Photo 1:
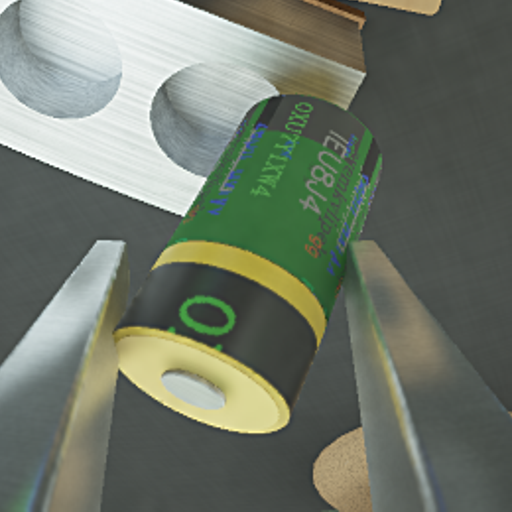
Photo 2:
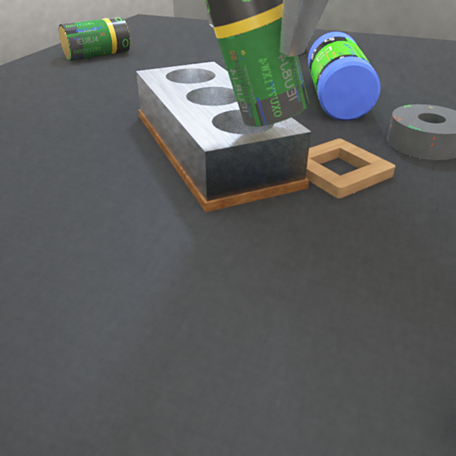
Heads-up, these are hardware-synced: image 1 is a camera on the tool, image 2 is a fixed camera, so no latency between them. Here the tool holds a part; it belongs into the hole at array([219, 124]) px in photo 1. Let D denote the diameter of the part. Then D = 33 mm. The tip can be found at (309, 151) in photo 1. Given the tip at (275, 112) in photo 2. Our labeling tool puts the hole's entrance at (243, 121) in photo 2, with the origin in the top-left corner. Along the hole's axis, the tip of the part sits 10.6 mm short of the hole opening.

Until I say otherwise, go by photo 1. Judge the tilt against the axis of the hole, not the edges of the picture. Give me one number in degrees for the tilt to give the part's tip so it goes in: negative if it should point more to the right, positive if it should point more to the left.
+16°
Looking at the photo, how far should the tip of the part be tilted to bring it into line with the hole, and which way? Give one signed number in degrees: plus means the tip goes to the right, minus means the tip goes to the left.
-16°
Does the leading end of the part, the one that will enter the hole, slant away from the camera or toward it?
toward
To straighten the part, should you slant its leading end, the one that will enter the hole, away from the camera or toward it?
away
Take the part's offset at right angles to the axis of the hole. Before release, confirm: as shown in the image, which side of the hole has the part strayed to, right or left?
Right
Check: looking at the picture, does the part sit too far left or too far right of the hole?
Too far right
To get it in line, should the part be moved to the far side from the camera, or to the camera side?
To the far side from the camera, 2.7 mm.
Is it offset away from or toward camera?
Toward
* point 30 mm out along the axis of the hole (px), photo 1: (201, 204)
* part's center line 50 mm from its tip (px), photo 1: (220, 336)
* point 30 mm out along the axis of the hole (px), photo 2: (244, 63)
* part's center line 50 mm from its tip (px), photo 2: (246, 5)
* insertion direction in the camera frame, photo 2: [0.00, 0.81, 0.59]
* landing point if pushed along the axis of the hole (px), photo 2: (274, 132)
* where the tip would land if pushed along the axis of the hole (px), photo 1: (310, 125)
